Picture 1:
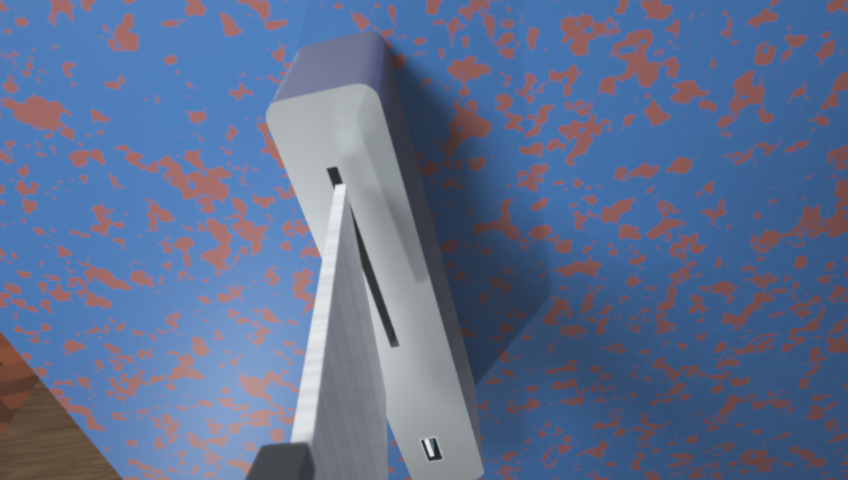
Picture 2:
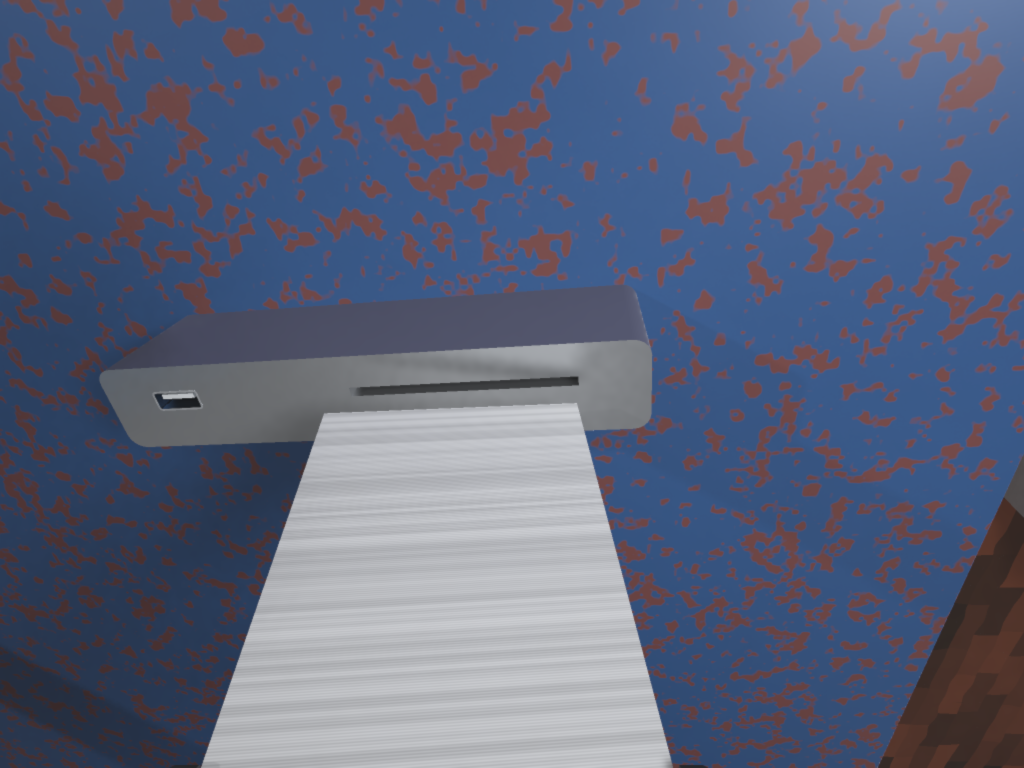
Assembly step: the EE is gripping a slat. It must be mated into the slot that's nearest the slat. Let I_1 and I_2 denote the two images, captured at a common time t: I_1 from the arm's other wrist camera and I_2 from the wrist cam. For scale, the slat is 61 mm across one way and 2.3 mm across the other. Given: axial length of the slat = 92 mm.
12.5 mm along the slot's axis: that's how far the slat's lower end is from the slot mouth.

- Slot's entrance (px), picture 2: [461, 386]

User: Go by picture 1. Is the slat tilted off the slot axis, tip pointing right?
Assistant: No

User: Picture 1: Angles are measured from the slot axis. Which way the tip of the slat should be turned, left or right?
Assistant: It should be turned to the right.
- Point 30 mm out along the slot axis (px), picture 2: [437, 455]
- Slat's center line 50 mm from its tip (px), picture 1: [357, 454]
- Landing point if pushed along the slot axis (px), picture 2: [461, 386]
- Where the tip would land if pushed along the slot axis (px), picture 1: [366, 267]

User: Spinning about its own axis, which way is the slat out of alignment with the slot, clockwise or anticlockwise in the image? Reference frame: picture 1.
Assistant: It's out clockwise.
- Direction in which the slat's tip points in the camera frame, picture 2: [-0.07, -0.57, 0.82]
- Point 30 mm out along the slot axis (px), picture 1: [358, 350]
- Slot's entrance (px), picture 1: [367, 267]
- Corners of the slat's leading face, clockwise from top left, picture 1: [335, 186], [346, 184], [386, 392], [377, 393]
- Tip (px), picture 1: [363, 298]
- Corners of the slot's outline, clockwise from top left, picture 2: [348, 387], [578, 376], [578, 385], [351, 396]

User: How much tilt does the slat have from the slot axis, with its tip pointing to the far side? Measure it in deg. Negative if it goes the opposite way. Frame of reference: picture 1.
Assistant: 10

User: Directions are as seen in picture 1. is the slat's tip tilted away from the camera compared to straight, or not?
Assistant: yes
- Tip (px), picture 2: [452, 411]
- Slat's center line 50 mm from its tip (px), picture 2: [445, 586]

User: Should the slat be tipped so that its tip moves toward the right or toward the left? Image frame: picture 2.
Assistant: Its tip should move toward the right.

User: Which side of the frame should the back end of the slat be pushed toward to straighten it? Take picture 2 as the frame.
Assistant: Left
